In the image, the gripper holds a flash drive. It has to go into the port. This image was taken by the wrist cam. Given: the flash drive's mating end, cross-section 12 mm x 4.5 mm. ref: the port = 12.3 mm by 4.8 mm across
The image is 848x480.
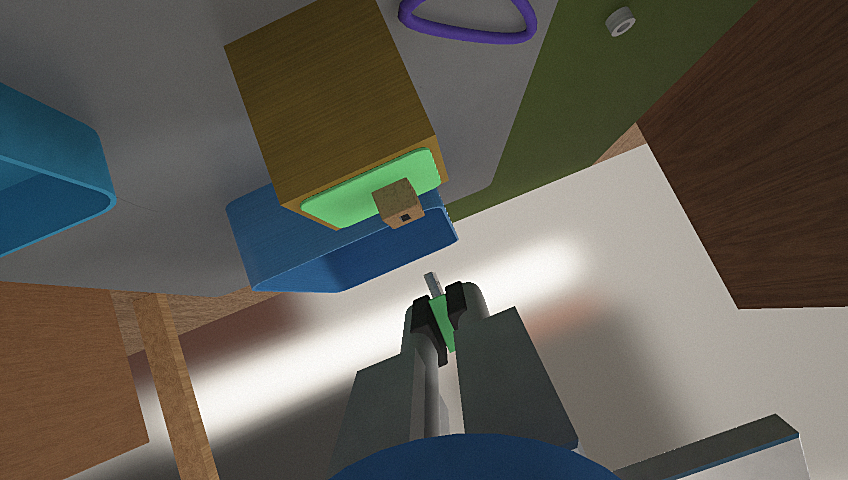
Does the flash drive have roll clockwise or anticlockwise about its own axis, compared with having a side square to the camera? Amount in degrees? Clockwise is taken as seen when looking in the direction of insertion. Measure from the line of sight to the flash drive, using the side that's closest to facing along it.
8.3° anticlockwise

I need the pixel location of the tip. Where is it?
(429, 273)

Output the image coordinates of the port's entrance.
(405, 217)

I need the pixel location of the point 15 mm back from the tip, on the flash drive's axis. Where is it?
(441, 302)

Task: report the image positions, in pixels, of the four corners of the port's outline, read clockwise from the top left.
(398, 217), (407, 213), (411, 218), (403, 222)

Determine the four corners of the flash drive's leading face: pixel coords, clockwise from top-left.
(422, 275), (431, 271), (435, 272), (427, 275)

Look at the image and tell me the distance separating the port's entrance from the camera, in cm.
20.6 cm

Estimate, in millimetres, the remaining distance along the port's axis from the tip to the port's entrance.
30.9 mm

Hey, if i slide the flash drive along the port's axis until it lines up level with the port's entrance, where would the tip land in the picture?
(405, 217)
